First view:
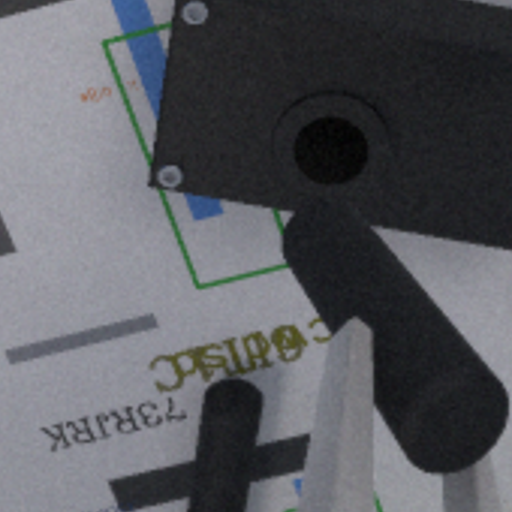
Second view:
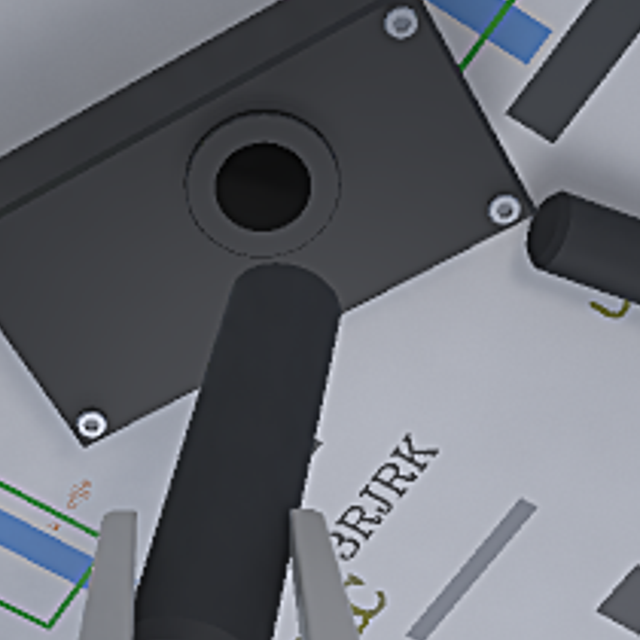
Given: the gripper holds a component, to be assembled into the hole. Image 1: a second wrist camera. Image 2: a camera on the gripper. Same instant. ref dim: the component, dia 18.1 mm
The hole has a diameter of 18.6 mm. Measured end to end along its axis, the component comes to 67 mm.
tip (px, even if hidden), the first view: (320, 234)
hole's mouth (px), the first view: (331, 151)
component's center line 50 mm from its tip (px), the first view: (415, 365)
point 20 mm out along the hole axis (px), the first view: (327, 188)
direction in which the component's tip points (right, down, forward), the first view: [-0.37, -0.26, 0.89]
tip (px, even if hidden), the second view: (287, 298)
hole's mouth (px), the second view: (263, 187)
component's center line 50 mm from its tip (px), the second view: (219, 556)
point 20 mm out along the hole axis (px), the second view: (269, 231)
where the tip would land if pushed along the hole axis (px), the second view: (269, 192)
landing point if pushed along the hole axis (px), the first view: (330, 145)
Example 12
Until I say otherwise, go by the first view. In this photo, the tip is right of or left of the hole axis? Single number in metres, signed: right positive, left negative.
-0.0004
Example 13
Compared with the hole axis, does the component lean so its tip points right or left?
left
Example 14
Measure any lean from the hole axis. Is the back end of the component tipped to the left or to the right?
right
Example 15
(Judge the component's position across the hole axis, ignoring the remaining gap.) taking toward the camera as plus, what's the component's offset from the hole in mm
+1.6 mm
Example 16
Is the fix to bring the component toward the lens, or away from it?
Away from the lens, 1.6 mm.
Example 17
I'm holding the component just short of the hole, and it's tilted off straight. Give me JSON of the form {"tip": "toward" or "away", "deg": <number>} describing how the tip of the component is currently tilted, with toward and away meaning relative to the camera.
{"tip": "away", "deg": 5}
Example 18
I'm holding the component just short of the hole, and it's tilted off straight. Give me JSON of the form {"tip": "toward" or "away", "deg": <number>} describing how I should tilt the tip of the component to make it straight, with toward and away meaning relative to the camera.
{"tip": "toward", "deg": 5}
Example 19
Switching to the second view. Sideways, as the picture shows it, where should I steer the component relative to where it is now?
Further left
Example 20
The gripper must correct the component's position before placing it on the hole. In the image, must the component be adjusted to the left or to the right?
To the left
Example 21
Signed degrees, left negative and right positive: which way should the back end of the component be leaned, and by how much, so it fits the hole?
+16°
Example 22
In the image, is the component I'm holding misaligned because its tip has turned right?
Yes
